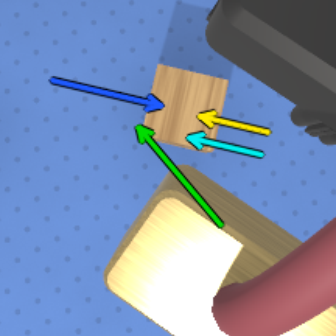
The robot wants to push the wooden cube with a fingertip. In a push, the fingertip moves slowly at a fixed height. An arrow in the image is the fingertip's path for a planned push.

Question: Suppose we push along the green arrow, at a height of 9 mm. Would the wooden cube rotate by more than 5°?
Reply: Yes.
